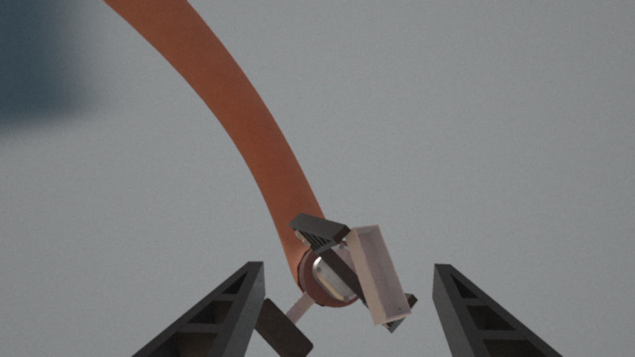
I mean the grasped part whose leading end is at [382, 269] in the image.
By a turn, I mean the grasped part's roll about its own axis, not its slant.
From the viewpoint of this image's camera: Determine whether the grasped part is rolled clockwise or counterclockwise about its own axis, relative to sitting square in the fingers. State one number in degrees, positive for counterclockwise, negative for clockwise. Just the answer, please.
-32
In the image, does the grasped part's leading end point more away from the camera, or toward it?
Toward
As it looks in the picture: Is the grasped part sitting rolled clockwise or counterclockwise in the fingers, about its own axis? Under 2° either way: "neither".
Clockwise
